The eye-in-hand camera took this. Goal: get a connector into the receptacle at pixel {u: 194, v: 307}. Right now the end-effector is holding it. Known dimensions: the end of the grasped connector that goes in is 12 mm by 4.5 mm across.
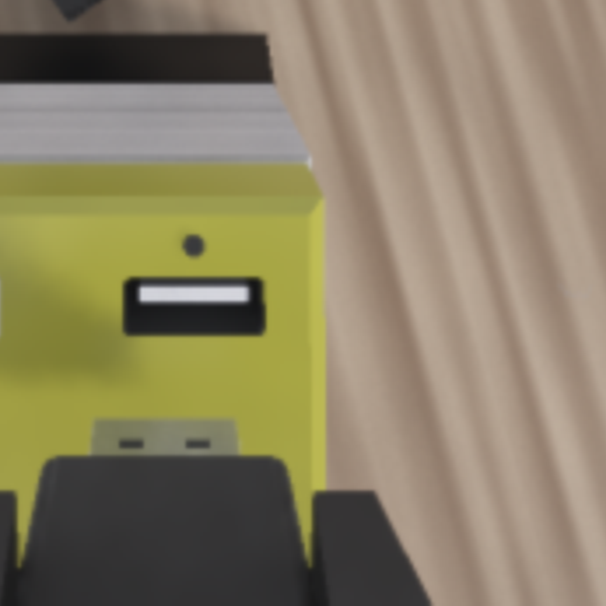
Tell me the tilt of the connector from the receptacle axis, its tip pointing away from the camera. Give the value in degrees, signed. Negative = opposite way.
0.0
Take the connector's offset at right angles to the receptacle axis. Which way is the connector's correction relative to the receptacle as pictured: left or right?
Right
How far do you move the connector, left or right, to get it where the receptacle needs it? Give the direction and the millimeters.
2.9 mm right
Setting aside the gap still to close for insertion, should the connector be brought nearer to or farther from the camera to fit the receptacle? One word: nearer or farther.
nearer
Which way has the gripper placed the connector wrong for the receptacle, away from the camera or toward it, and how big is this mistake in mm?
Away from the camera, 9.0 mm.
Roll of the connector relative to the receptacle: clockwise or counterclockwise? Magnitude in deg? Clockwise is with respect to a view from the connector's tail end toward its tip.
0.0°
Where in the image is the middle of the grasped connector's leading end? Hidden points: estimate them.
(164, 444)
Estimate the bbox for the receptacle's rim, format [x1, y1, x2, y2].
[122, 277, 265, 337]
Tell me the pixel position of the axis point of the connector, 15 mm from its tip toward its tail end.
(164, 527)
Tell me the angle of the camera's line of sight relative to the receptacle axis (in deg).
16.5
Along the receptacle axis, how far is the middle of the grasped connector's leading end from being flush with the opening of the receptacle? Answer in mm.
6.9 mm
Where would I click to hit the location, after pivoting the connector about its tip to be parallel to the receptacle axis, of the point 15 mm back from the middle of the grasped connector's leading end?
(164, 527)
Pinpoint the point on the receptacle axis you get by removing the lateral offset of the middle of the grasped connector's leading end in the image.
(195, 332)
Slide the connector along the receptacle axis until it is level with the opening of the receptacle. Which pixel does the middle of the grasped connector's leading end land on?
(164, 413)
